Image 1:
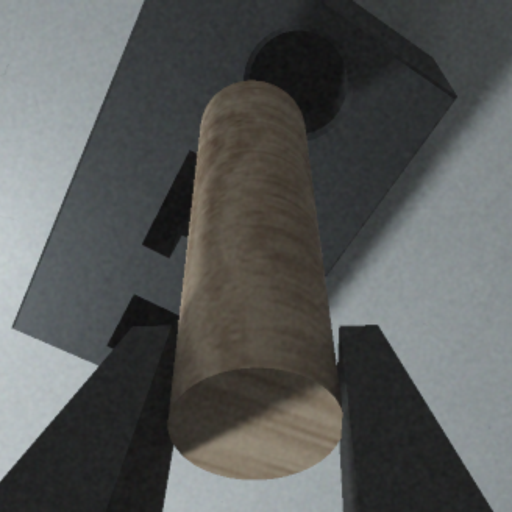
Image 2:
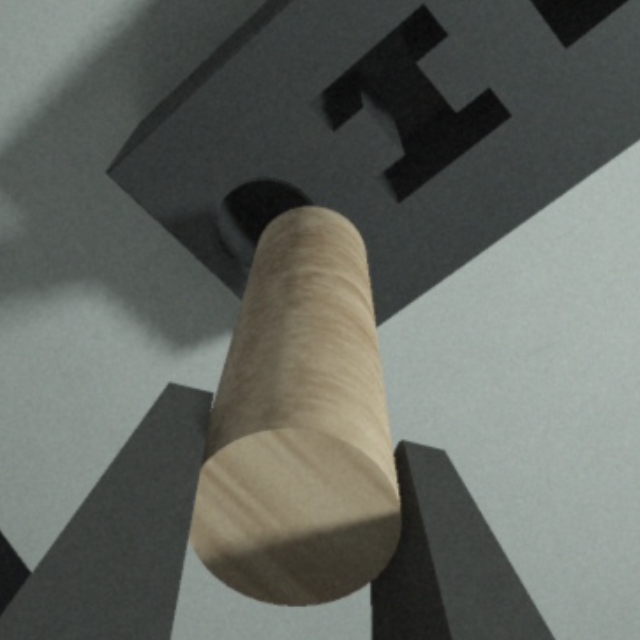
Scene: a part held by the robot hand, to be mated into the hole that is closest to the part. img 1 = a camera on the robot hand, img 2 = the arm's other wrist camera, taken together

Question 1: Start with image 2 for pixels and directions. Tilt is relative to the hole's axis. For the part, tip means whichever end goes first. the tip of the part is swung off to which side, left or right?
right
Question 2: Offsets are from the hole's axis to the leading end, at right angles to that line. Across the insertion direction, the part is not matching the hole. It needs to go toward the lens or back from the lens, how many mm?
Back from the lens, 3.4 mm.
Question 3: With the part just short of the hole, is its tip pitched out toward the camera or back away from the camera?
Back away from the camera
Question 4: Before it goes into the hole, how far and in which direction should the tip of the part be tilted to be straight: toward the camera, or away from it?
7.6° toward the camera
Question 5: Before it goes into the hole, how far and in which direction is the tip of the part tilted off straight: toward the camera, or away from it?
7.6° away from the camera
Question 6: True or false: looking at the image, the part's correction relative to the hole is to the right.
False
